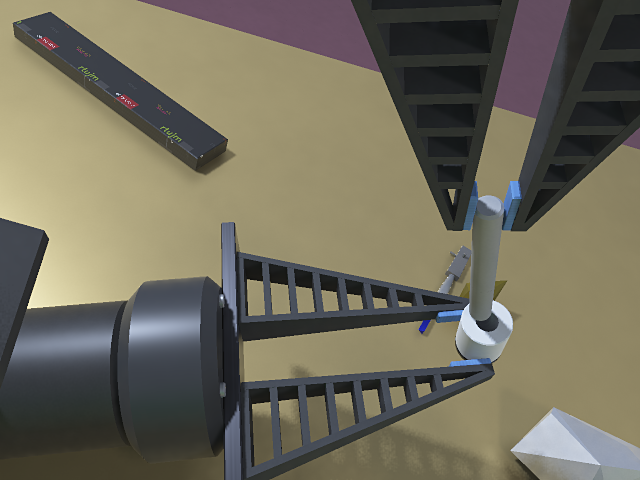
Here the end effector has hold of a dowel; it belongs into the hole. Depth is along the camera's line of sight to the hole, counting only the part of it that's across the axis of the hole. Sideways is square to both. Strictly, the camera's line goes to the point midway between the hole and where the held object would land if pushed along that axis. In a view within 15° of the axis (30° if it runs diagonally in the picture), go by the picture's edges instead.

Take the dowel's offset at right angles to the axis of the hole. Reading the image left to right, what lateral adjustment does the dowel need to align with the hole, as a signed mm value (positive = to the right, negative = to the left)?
+3.5 mm

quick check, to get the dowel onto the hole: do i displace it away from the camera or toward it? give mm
toward the camera, 2.5 mm

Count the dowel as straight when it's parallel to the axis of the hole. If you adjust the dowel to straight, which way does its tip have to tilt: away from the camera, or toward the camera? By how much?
Toward the camera, 3.6 degrees

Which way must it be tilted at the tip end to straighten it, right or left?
left

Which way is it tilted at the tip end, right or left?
right
